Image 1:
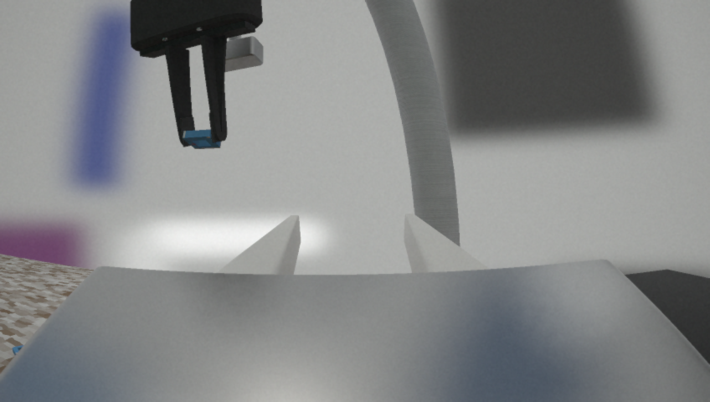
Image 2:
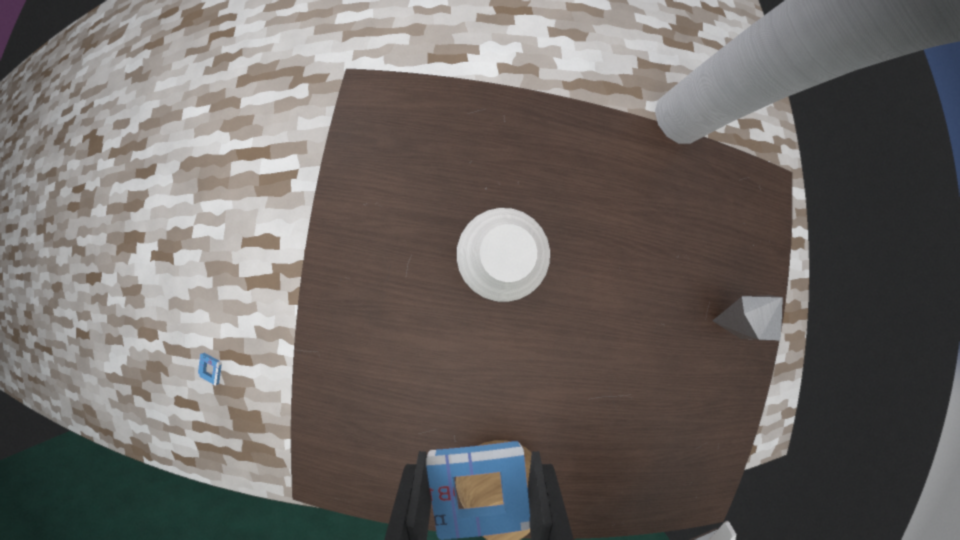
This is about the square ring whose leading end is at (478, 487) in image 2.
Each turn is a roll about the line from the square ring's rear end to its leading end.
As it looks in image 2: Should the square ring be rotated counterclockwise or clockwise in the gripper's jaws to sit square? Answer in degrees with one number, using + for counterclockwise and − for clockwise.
-6

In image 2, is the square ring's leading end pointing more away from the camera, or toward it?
away

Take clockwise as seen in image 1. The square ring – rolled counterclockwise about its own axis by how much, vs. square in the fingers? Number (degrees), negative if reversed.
-6

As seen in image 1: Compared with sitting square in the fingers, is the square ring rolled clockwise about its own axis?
yes

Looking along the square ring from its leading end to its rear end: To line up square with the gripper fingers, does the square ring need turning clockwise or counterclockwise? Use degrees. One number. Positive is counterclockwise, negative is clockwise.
6
